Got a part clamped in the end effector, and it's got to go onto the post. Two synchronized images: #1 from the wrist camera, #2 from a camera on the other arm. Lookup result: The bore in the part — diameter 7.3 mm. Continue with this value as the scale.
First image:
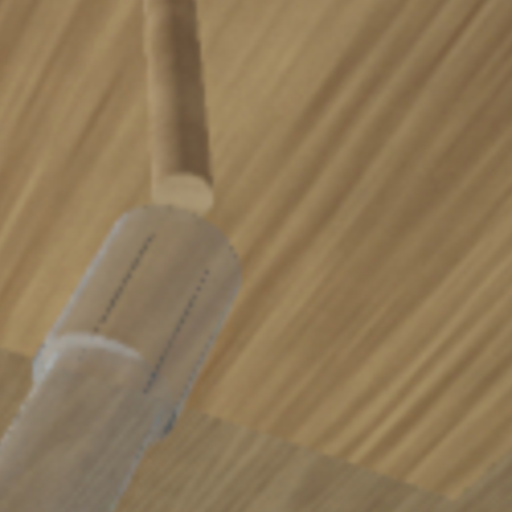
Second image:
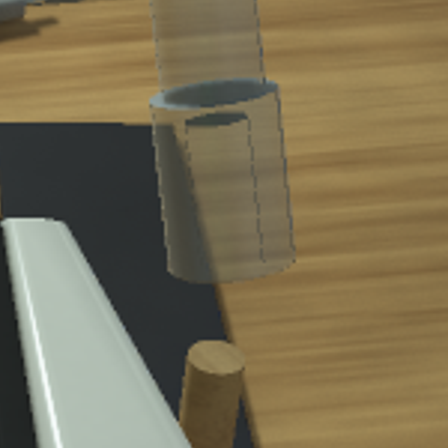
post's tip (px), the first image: [182, 197]
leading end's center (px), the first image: [175, 259]
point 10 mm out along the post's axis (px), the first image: [186, 257]
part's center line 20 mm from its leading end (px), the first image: [108, 383]
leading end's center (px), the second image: [232, 265]
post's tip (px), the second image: [216, 357]
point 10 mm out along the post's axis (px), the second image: [226, 290]
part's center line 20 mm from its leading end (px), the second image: [214, 104]
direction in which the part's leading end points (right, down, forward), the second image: [0.17, 0.95, 0.26]
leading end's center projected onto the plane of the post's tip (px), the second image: [220, 347]
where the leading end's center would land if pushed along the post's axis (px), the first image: [172, 185]
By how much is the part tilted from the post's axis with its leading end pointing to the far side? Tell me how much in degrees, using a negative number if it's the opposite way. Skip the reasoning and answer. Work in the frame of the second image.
-16
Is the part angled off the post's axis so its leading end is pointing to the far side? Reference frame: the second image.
no
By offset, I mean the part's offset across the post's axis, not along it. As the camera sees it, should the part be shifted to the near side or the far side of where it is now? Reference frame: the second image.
the near side
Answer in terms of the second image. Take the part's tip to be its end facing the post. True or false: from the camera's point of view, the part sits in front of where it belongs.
False
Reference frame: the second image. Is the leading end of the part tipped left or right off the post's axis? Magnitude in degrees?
14° right
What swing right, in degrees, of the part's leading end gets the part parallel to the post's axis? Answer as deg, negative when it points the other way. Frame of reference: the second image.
-14
